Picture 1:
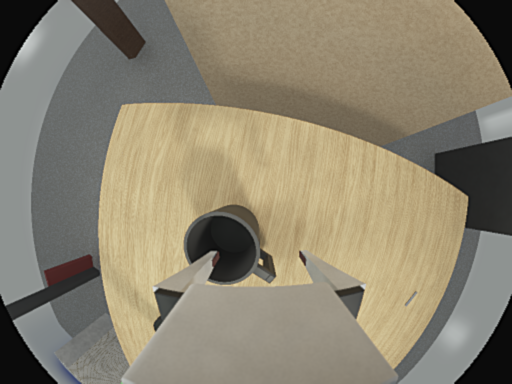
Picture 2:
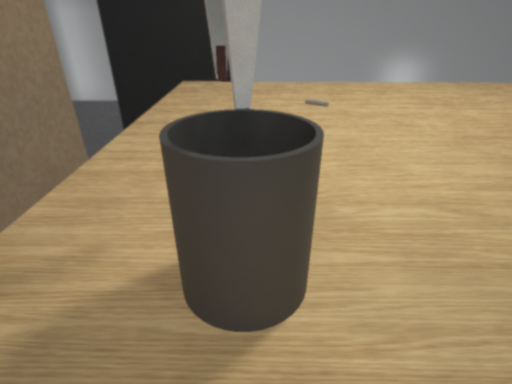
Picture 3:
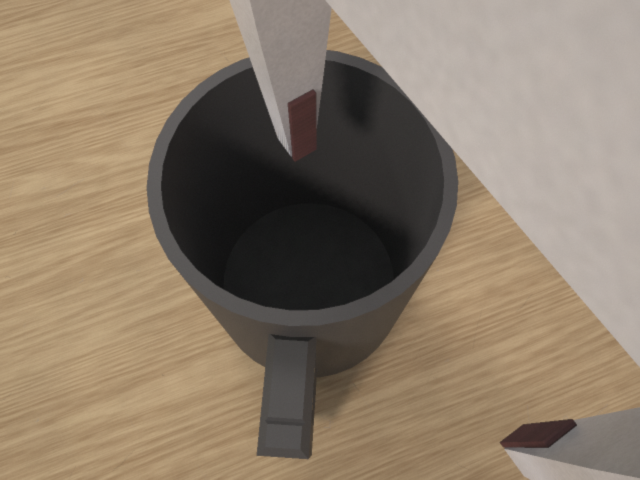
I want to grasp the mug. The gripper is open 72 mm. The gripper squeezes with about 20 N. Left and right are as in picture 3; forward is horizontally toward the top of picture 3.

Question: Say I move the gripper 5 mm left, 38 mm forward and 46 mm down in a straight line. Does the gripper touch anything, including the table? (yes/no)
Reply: yes
